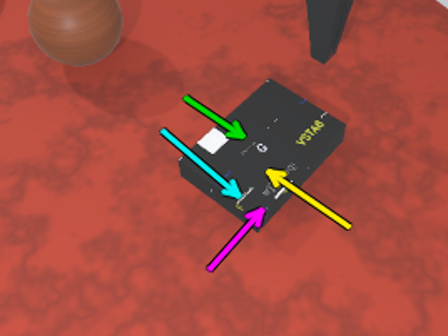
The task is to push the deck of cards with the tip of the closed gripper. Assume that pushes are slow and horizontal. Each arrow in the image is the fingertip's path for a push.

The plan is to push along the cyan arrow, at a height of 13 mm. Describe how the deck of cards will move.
It slides, and turns counterclockwise by about 40° (seen from above).
